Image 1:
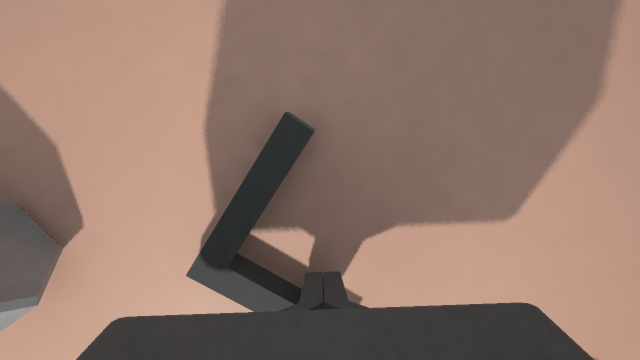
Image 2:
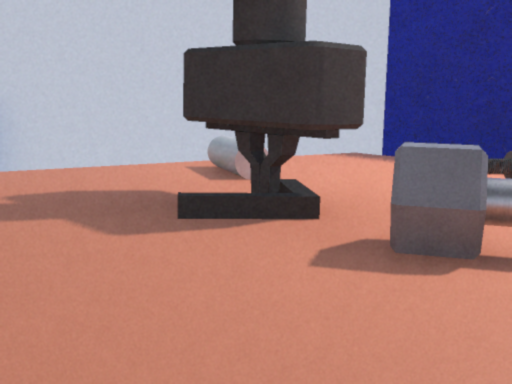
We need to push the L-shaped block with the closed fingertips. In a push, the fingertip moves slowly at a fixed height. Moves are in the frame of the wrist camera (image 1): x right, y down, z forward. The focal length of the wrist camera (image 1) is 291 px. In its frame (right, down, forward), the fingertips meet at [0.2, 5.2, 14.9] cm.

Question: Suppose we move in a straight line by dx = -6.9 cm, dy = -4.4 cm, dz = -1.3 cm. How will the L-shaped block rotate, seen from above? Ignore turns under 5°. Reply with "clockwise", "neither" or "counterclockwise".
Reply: neither
